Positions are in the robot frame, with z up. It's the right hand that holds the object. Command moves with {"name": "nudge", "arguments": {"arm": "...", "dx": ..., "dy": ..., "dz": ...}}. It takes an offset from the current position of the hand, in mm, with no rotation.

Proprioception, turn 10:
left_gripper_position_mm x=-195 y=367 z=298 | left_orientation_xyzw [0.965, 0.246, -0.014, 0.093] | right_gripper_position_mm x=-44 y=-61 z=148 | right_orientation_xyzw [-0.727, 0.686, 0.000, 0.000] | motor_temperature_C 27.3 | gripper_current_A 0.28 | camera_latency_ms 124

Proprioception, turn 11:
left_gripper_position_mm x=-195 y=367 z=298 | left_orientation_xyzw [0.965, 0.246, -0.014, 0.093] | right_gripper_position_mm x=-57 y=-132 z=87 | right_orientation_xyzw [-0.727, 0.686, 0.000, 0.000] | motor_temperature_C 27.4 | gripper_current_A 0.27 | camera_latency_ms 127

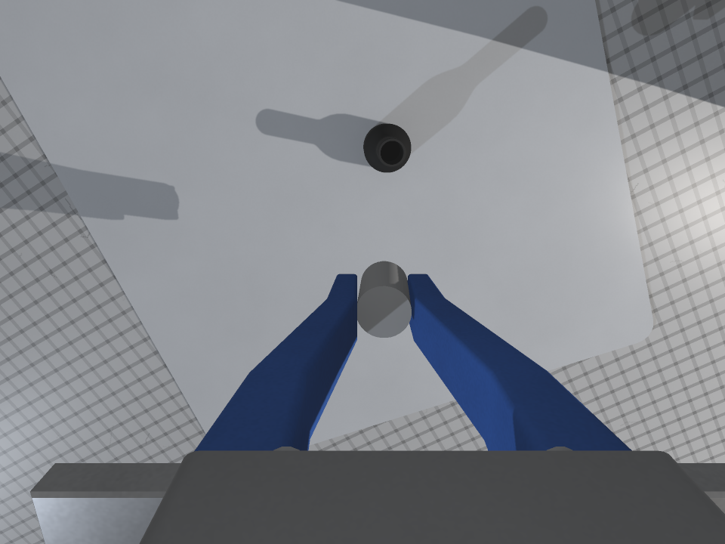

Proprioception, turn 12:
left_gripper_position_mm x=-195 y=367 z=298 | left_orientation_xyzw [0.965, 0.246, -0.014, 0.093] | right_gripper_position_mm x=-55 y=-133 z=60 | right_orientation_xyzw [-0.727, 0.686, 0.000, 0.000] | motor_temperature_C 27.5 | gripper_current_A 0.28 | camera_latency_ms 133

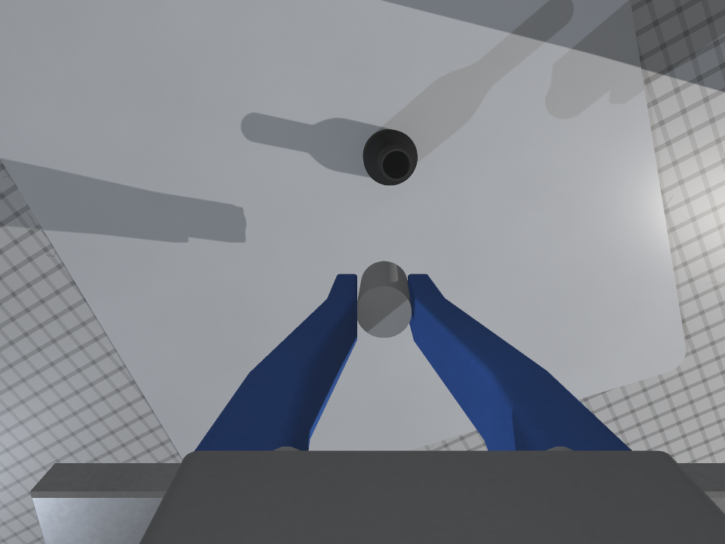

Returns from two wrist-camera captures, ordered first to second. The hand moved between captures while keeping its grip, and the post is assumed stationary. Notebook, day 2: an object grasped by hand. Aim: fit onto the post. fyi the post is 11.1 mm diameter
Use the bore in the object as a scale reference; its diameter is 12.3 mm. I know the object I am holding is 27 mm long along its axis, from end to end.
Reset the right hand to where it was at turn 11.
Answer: {"name": "nudge", "arguments": {"arm": "right", "dx": -2, "dy": 1, "dz": 27}}
